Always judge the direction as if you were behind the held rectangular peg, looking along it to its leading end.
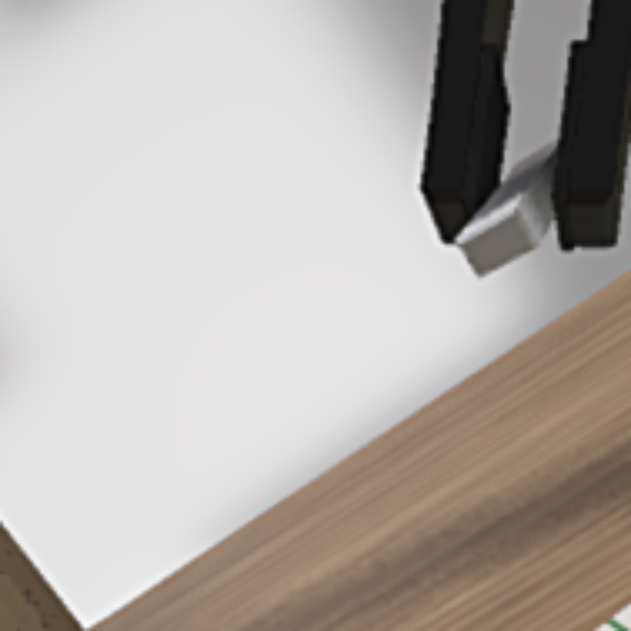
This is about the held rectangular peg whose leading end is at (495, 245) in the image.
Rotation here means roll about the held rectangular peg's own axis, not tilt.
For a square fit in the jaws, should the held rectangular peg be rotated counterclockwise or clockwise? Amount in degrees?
Counterclockwise, 31.3 degrees
